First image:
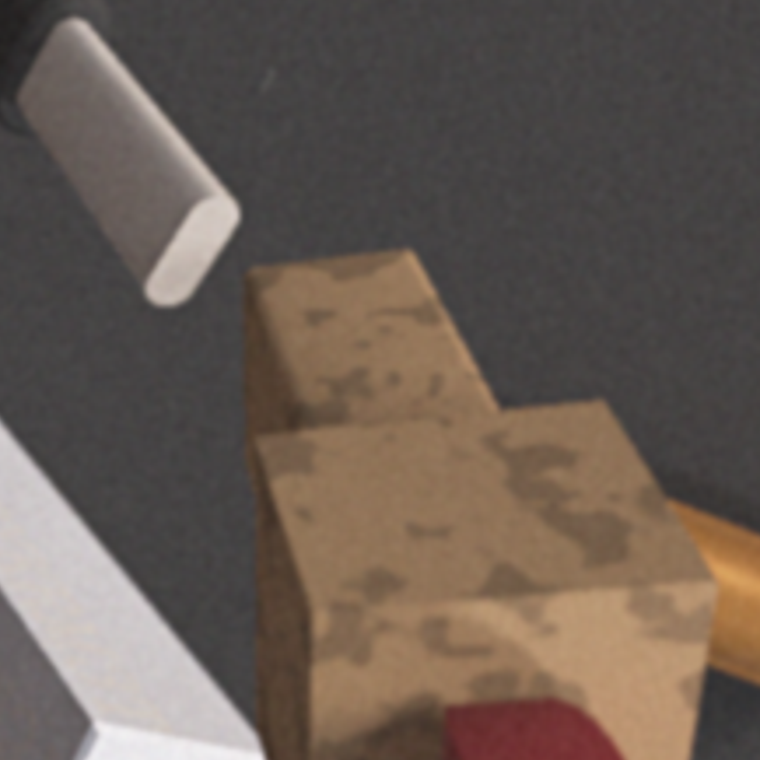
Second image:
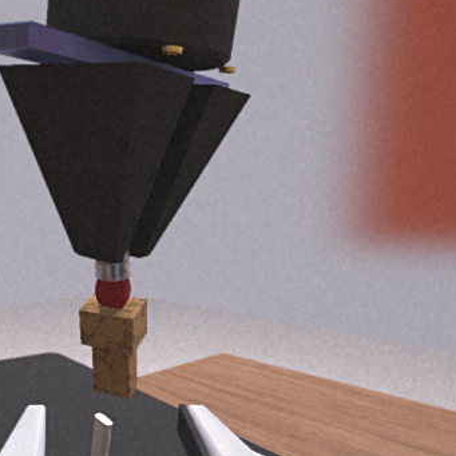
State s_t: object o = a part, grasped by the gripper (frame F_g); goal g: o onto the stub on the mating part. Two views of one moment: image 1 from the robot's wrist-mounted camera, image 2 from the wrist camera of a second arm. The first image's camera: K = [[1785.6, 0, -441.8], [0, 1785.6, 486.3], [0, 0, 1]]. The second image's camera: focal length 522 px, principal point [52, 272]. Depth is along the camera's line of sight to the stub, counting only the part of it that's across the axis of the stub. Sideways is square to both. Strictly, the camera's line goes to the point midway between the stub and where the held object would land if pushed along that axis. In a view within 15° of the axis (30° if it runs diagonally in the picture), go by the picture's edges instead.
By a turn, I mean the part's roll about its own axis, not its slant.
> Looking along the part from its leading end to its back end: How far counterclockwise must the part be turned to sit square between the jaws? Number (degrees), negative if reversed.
15
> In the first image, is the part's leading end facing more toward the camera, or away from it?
away
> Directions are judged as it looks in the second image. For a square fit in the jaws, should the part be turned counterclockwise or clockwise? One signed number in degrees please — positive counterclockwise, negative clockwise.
-15
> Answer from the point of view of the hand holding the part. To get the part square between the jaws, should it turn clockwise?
yes
